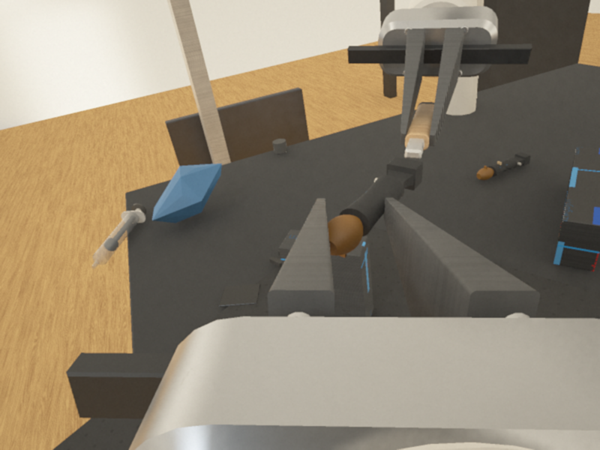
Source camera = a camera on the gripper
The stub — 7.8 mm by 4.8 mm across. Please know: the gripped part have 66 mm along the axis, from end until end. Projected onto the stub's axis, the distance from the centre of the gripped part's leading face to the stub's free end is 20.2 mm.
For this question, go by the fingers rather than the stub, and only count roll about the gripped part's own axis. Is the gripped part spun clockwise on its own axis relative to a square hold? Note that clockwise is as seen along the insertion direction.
no
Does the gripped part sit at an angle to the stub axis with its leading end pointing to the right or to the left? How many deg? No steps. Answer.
right, 15 degrees
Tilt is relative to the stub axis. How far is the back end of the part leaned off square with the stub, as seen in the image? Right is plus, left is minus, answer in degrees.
-15°
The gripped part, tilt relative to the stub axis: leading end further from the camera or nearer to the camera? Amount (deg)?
nearer, 9 degrees
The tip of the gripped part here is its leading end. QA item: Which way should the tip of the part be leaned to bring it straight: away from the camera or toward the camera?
The tip should be leaned 9° away from the camera.
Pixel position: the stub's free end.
[412, 155]
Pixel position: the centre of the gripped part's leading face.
[408, 169]
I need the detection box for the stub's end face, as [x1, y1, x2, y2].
[406, 152, 418, 157]
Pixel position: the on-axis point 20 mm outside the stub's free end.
[408, 169]
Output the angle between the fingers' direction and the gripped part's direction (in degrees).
35 degrees
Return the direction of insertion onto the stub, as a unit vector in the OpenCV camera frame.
[0.32, -0.45, 0.83]
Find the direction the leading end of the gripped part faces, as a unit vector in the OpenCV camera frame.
[0.58, -0.49, 0.66]
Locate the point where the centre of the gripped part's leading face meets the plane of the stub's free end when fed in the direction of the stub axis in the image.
[412, 154]
